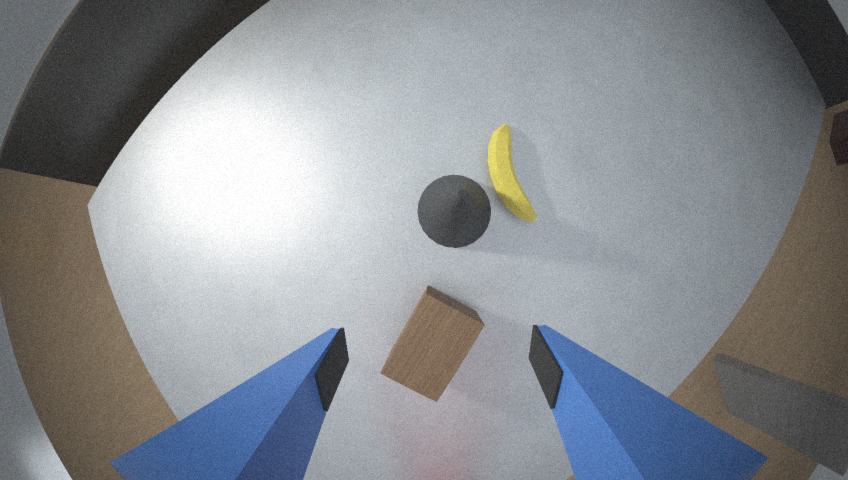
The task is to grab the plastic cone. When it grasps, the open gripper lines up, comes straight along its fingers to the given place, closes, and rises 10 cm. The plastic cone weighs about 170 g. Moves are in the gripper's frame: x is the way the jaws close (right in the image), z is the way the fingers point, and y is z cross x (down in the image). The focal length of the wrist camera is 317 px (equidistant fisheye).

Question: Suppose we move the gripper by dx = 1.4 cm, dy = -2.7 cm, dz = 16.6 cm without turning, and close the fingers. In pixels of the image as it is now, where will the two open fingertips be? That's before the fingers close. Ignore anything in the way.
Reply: [411, 210] and [493, 209]

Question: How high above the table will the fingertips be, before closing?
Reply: 6.7 cm

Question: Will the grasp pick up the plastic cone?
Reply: Yes.
